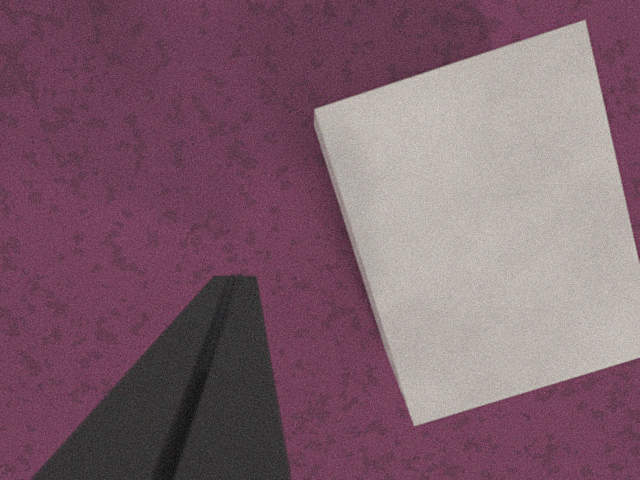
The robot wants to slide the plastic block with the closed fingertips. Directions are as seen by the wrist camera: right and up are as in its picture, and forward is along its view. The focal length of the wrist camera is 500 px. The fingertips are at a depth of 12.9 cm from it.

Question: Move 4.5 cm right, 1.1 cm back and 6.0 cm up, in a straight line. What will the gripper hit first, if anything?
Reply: The plastic block

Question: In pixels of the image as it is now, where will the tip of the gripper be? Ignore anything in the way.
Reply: [419, 50]
